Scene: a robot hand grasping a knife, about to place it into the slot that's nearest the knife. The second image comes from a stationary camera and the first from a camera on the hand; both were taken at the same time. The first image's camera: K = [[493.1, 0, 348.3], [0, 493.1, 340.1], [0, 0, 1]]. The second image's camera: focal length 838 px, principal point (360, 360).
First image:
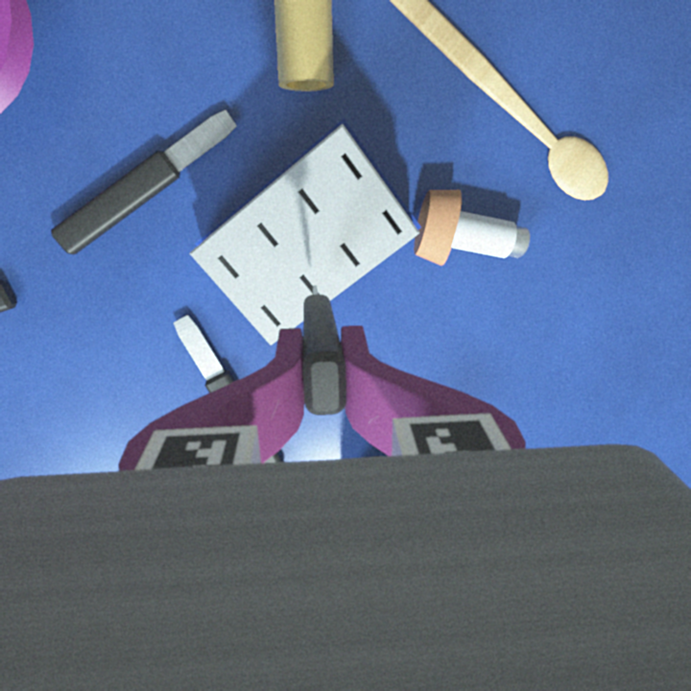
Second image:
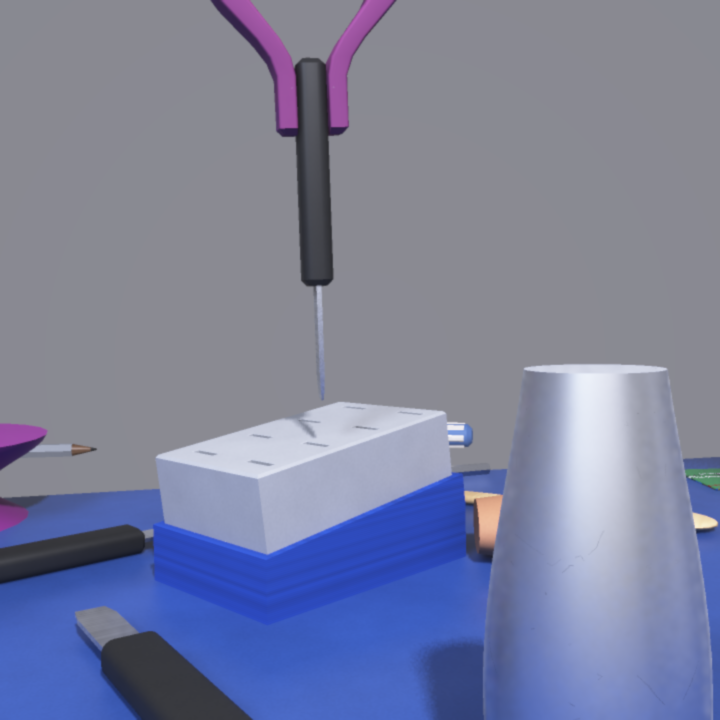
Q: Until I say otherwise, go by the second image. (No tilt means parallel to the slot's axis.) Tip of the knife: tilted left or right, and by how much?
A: Left by 4°
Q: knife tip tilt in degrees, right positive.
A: -4
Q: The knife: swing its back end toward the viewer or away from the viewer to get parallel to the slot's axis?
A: toward
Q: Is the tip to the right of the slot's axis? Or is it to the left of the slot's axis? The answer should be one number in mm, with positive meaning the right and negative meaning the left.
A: +3.6
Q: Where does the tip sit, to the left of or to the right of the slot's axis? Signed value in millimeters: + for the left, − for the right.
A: -3.6
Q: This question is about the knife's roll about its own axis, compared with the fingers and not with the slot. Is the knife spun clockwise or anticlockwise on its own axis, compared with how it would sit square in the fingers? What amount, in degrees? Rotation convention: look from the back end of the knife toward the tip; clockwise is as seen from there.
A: 0°
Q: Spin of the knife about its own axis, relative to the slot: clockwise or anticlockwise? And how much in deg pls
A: clockwise, 37°
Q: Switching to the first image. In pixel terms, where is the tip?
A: (315, 295)
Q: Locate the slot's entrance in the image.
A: (309, 285)
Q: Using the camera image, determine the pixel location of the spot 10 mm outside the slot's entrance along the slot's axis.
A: (308, 291)
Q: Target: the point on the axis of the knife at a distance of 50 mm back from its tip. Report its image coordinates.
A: (318, 322)
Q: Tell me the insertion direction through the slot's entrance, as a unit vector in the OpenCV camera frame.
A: [-0.01, -0.34, 0.94]
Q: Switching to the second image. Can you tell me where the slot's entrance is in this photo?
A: (315, 444)
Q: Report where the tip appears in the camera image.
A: (321, 398)
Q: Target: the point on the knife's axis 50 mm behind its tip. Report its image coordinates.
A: (316, 249)
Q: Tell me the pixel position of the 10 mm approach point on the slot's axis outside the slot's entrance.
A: (312, 415)
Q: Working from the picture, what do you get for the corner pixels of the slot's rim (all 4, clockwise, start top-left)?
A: (301, 443), (306, 441), (331, 444), (325, 446)
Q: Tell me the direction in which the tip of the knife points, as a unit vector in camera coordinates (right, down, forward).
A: [0.03, 1.00, 0.07]
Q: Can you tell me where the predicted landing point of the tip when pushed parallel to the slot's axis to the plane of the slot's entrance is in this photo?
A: (326, 442)
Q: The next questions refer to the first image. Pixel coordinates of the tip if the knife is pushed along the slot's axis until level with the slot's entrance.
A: (317, 286)
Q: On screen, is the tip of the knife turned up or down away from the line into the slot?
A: down
